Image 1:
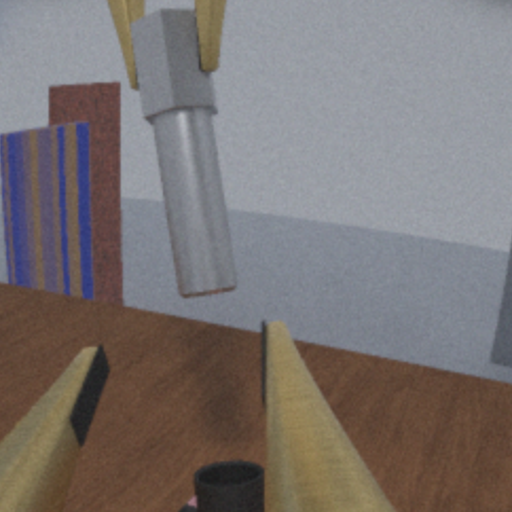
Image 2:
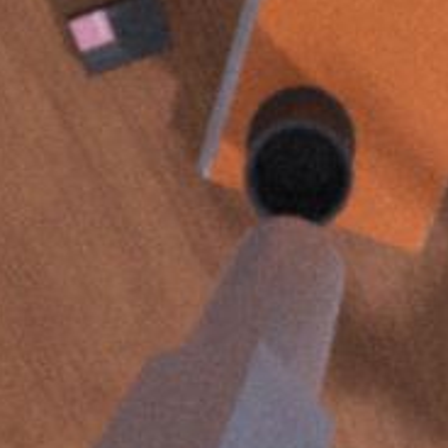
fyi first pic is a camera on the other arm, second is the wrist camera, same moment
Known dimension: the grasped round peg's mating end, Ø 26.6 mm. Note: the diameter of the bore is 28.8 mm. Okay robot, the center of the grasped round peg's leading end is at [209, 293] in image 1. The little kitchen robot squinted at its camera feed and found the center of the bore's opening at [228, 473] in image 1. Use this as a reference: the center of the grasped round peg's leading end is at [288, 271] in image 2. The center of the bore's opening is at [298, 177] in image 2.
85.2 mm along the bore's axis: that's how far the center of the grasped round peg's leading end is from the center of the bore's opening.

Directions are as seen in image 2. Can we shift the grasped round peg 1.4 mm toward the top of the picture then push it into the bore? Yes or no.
No. Tilt the grasped round peg's rear end 5° to the right, pivoting on its tip. Then make that move, and guide it straight in.
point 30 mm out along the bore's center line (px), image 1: [223, 412]
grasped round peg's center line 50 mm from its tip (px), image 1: [191, 182]
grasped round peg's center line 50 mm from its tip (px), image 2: [255, 356]
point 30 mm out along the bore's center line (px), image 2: [296, 203]
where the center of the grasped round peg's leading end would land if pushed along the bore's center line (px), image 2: [296, 182]
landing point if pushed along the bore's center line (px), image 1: [225, 473]
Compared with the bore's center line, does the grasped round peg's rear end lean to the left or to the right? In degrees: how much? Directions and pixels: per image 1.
left, 4°
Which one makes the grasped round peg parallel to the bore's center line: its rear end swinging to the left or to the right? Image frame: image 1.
right
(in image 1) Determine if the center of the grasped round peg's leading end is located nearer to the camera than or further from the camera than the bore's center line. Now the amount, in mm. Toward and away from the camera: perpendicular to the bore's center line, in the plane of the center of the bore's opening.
nearer, 0.5 mm
